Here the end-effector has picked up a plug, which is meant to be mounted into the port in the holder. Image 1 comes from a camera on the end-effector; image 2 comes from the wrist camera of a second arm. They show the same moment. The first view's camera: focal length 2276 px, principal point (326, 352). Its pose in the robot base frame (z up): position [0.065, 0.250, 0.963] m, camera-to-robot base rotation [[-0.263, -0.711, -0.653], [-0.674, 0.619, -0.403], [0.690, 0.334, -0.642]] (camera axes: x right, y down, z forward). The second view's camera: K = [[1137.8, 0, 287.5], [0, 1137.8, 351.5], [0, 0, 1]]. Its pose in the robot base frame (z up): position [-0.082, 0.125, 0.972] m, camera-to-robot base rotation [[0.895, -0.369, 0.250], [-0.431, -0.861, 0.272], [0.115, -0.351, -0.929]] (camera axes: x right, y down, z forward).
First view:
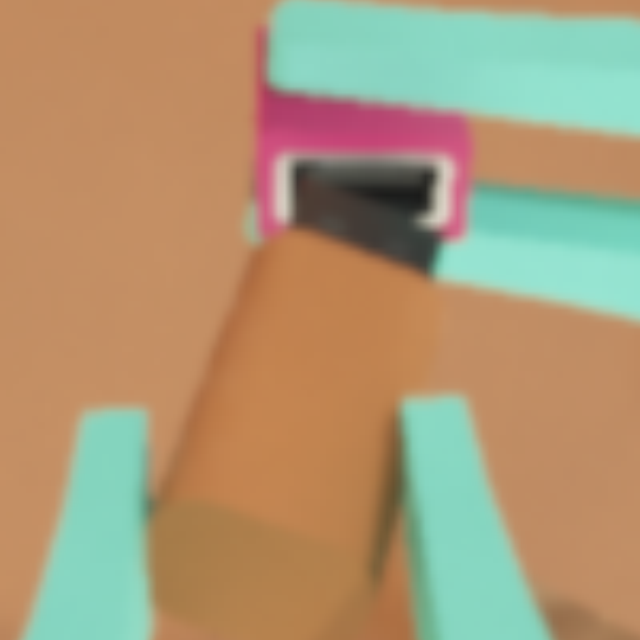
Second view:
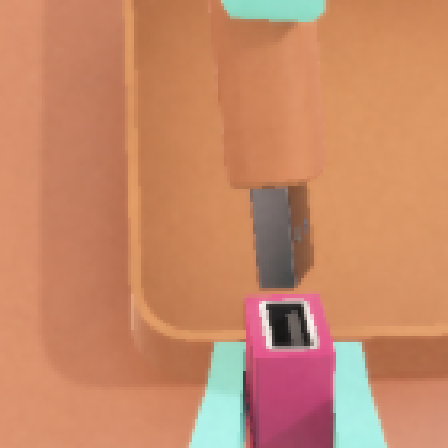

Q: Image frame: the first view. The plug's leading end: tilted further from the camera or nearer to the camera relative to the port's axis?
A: Nearer
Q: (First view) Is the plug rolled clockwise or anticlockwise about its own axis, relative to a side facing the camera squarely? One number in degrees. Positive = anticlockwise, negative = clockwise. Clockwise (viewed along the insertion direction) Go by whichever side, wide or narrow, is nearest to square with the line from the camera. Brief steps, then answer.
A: Across its leading end, its midline runs from (295, 197) to (439, 251)
Square to the camera, that would run from (294, 201) to (440, 247)
So it's rolled about 4° clockwise
Answer: -4
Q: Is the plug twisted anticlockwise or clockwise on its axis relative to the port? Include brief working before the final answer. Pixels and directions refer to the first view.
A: Across its leading end, its midline runs from (295, 197) to (439, 251)
Matched to the port, that would run from (292, 215) to (443, 233)
So it's rolled about 16° clockwise
Answer: Clockwise
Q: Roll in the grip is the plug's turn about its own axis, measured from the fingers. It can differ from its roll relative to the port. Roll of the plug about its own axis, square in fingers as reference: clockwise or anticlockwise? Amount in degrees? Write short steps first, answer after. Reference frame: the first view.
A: Across its leading end, its midline runs from (295, 197) to (439, 251)
Square in the fingers, that would run from (292, 219) to (443, 229)
So it's rolled about 20° clockwise
Answer: 20° clockwise
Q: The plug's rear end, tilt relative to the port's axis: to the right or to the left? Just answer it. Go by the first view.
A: Left
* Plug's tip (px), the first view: (367, 224)
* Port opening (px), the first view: (363, 189)
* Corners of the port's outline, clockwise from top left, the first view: (288, 160), (441, 163), (437, 217), (286, 214)
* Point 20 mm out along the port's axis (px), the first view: (376, 306)
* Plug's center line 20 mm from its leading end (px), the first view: (323, 363)
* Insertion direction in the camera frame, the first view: [-0.03, -0.49, 0.87]
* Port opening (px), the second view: (288, 324)
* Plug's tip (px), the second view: (287, 277)
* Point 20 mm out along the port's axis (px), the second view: (288, 167)
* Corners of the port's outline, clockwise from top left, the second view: (265, 303), (302, 302), (313, 346), (273, 348)
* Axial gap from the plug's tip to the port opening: 6.3 mm
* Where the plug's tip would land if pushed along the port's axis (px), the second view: (287, 324)
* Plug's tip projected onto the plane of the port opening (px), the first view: (363, 190)
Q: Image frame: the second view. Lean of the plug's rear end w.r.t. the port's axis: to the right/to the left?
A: Left
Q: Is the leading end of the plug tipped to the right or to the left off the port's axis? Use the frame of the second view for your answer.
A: Right
